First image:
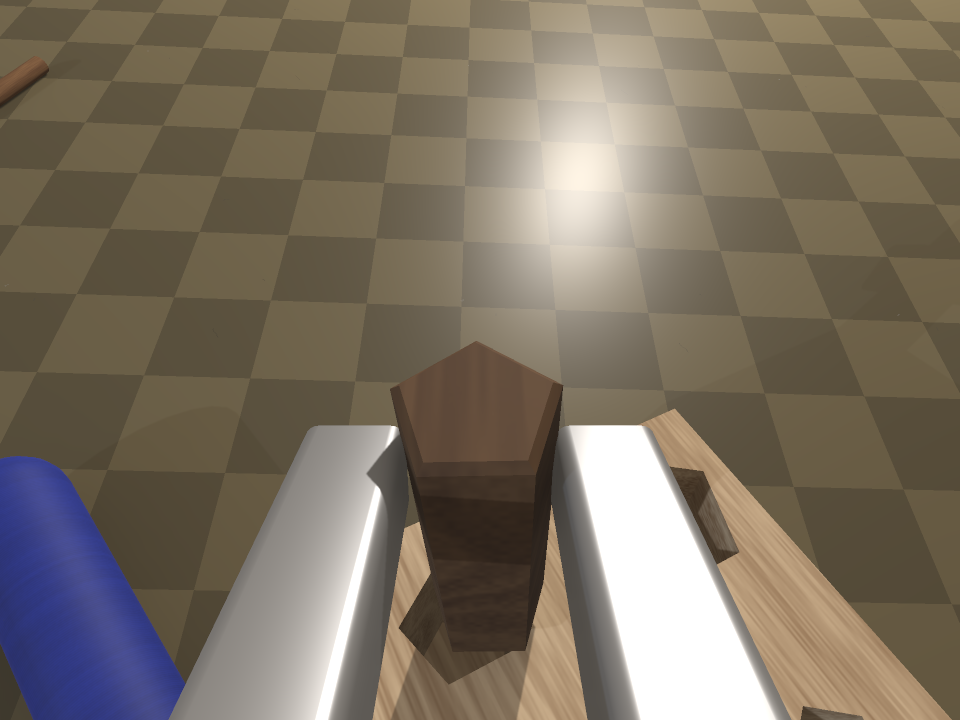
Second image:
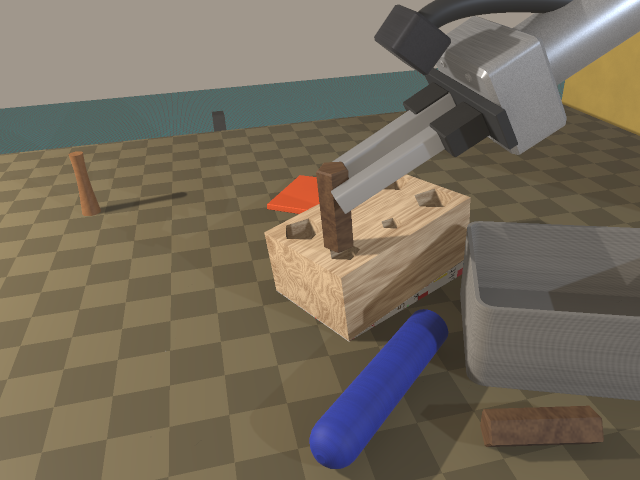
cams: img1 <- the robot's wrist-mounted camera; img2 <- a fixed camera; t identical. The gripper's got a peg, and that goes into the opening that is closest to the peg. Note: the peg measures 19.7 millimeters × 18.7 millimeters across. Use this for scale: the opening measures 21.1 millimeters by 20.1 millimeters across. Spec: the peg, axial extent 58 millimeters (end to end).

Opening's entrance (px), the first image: [460, 618]
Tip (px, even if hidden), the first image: [488, 603]
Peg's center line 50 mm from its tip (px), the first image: [478, 445]
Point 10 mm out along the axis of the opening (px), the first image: [459, 595]
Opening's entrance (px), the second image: [343, 251]
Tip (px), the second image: [339, 245]
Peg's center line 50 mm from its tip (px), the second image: [333, 179]
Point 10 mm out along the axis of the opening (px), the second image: [342, 239]
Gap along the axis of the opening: 2.6 mm
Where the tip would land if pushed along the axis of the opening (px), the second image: [339, 248]
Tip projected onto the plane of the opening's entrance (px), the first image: [488, 609]
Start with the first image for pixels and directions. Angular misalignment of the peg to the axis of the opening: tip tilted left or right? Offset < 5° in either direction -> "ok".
ok
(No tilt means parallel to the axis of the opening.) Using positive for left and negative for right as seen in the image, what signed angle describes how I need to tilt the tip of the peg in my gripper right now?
2°
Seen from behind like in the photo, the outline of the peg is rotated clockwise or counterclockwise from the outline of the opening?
clockwise
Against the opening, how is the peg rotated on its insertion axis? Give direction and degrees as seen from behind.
Clockwise 27°
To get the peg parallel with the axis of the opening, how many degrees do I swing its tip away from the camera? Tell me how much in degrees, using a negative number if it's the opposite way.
-1
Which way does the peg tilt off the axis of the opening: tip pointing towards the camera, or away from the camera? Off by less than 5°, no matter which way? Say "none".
none
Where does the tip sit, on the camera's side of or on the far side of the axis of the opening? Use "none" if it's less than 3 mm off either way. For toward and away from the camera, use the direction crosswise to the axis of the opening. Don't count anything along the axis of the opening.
none
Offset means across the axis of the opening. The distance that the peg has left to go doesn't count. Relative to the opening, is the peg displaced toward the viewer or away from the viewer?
Away from the viewer
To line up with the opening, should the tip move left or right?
Left
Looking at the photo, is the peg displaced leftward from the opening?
No
